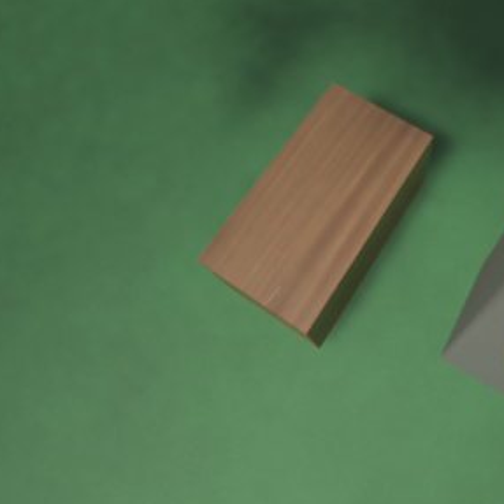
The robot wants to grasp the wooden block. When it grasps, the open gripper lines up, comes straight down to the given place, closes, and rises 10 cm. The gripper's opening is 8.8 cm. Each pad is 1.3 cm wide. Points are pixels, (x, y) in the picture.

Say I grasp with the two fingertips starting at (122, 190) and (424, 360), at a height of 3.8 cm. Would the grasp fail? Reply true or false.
true
